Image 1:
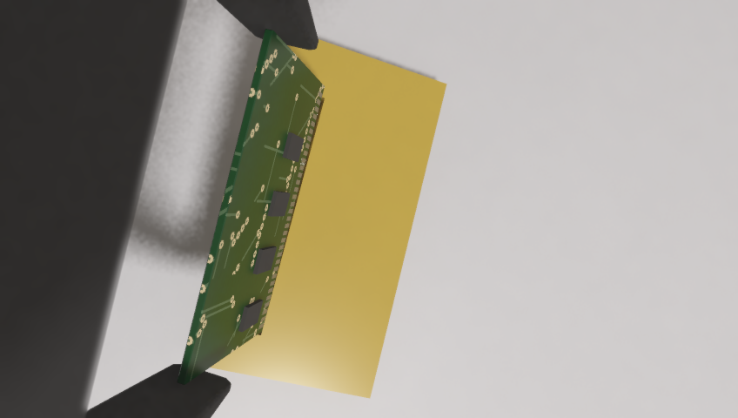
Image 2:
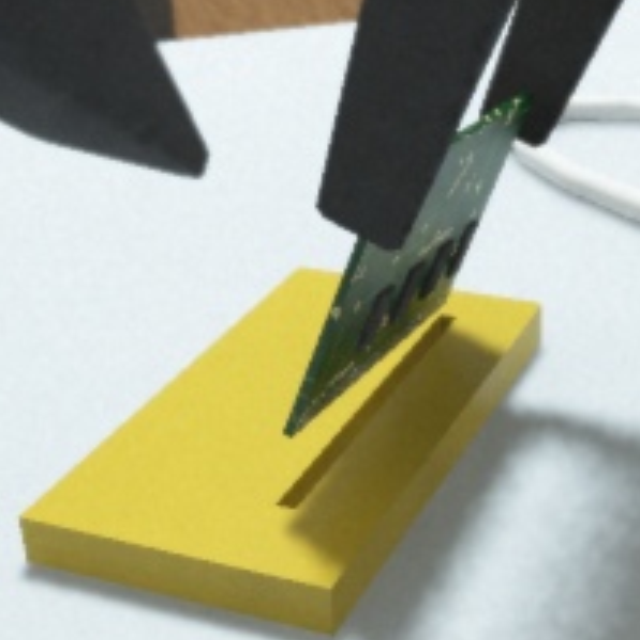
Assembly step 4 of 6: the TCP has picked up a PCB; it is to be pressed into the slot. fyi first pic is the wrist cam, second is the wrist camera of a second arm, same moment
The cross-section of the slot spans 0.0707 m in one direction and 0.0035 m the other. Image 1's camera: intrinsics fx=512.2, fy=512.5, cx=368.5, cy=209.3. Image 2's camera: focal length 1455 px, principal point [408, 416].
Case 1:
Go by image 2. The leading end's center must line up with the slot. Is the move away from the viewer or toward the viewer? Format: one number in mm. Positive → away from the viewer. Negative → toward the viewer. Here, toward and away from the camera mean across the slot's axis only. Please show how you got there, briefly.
Leading end at [373, 362], slot at [376, 400]
Gap along the axis ≈ 7.9 mm
Pushed straight in, it lands at [374, 402]
Its miss has a component of 1.6 px toward the viewer
Scale that way ≈ 2.85 px/mm
Offset = 1.6 / 2.85 = 0.6 mm
=> 0.6
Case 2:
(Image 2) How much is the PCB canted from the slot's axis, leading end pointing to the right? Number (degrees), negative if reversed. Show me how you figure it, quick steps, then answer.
Leading end at [373, 362]
30 mm back along its center line: [435, 207]
If it were straight, that would be at [366, 196]
The difference has a component of 69.1 px to the right
At about 6.28 px/mm, that's 69.1 / 6.28 = 11.0 mm
Its tail end leans asin(11.0 / 30) = 22° that way, so its leading end points to the left
=> -22
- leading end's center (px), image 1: [290, 209]
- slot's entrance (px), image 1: [287, 212]
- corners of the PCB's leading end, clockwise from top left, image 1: [318, 89], [323, 91], [263, 326], [258, 324]
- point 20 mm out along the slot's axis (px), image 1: [294, 209]
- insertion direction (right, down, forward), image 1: [-0.24, 0.04, 0.97]
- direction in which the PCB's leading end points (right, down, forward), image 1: [0.13, 0.00, 0.99]
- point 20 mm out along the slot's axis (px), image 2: [371, 296]
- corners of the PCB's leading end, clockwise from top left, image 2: [285, 431], [435, 303], [442, 307], [294, 436]
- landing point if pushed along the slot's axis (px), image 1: [288, 210]
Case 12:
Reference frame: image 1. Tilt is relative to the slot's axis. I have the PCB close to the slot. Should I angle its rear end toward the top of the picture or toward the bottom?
Top
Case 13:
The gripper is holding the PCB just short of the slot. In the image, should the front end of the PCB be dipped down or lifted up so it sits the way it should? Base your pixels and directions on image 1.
down
